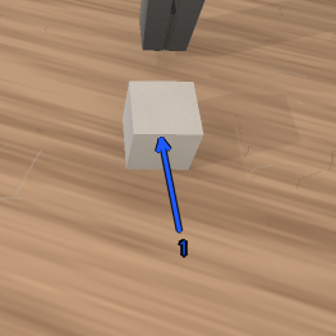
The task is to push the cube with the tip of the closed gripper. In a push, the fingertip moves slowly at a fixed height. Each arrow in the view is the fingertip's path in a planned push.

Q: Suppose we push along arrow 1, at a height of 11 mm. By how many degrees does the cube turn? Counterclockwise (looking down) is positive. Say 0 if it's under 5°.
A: 0

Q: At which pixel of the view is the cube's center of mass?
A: (159, 125)

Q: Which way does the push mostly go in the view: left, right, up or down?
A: up
